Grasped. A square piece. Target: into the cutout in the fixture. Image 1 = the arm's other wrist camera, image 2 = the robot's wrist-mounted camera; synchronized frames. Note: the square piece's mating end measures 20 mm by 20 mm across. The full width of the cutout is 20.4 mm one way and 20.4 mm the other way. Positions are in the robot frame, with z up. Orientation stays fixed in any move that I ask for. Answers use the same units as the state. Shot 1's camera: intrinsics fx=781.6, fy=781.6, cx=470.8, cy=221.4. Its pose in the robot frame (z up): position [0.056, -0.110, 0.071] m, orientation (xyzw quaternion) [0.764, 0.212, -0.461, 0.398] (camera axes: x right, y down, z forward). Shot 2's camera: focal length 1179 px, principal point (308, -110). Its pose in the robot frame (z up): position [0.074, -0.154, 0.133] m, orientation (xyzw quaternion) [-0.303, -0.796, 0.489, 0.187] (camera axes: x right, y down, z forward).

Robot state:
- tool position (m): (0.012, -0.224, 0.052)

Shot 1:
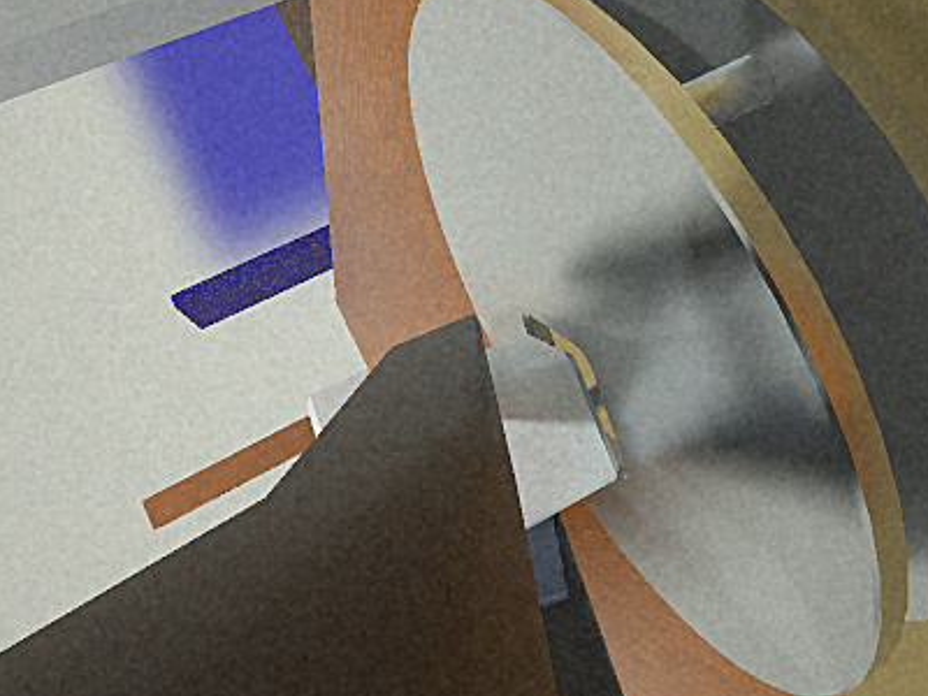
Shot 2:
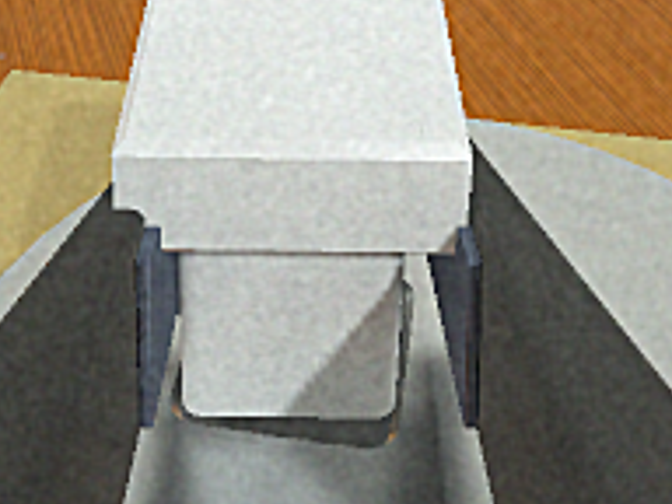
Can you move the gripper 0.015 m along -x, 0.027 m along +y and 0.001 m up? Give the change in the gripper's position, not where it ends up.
(-0.015, 0.027, 0.001)
